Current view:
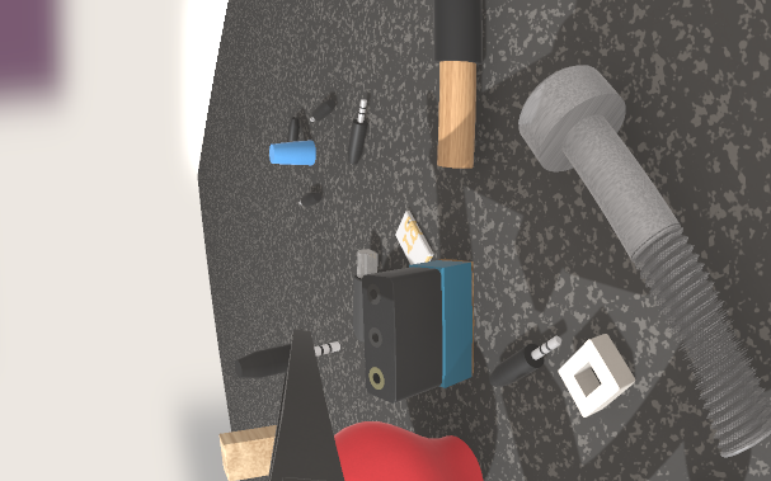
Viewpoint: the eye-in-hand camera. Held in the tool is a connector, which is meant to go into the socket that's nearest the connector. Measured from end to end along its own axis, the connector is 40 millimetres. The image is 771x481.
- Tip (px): (338, 345)
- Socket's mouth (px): (375, 337)
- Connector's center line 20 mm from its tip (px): (291, 357)
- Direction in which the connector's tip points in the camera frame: [0.87, -0.07, 0.49]
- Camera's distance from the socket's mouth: 18.9 cm
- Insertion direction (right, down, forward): [0.87, -0.07, 0.48]
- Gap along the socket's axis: 16.8 mm
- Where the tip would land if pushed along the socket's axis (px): (374, 336)
